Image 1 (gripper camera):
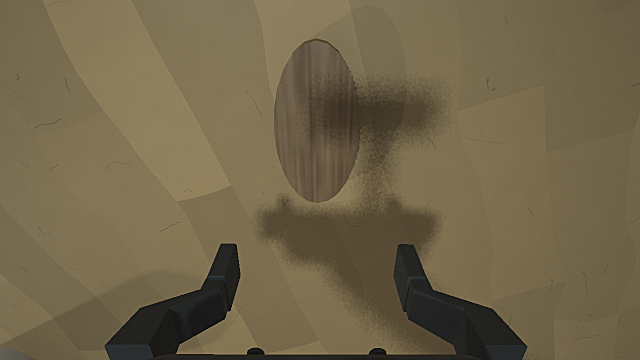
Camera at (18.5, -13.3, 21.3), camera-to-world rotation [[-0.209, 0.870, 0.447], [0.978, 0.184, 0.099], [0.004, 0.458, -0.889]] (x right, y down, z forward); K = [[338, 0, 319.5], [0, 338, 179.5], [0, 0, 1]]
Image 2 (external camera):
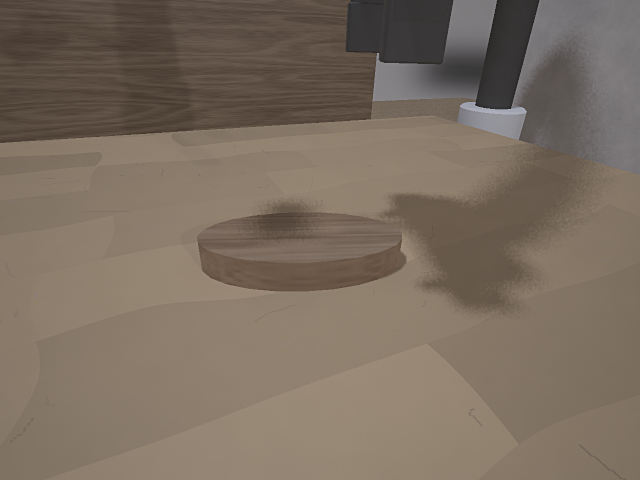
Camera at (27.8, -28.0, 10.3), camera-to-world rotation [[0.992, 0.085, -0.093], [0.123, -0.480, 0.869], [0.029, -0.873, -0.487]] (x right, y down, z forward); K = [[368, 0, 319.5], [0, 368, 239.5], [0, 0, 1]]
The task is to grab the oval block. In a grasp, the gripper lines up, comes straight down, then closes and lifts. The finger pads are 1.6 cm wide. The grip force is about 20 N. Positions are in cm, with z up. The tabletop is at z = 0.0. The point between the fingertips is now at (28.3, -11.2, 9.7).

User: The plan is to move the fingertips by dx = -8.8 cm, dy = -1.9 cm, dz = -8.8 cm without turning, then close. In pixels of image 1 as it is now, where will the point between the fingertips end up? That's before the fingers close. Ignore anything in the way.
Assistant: (316, 26)

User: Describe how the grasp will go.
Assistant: A finger catches its edge, and pushes it aside.

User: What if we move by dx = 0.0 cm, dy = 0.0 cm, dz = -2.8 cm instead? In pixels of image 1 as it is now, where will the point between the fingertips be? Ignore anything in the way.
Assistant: (317, 223)

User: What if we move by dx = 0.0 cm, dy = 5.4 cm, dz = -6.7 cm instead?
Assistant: (401, 203)

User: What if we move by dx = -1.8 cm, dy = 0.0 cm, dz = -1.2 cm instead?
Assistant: (325, 211)

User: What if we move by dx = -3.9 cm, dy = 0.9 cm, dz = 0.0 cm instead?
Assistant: (359, 188)

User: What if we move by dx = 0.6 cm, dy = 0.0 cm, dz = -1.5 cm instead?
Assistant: (314, 249)

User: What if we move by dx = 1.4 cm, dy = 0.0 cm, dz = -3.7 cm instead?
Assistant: (312, 235)

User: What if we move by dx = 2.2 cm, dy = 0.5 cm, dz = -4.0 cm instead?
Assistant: (318, 245)

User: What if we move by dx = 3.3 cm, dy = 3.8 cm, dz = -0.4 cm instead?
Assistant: (377, 316)
